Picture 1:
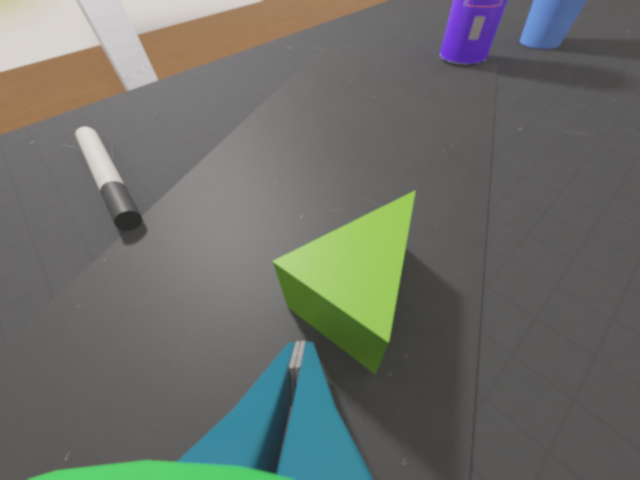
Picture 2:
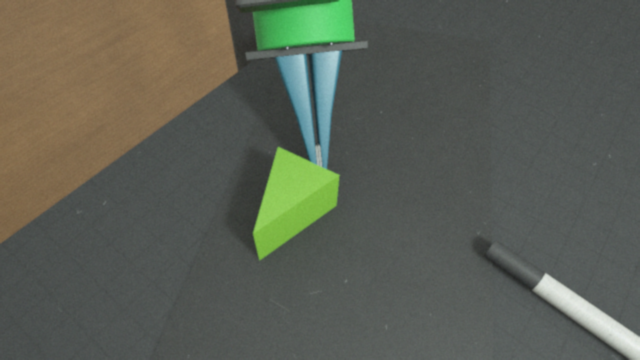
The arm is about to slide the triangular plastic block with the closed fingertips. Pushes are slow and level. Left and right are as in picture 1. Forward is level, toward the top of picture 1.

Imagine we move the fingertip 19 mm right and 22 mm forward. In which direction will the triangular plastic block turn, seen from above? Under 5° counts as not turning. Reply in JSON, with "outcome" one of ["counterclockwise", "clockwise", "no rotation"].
{"outcome": "no rotation"}
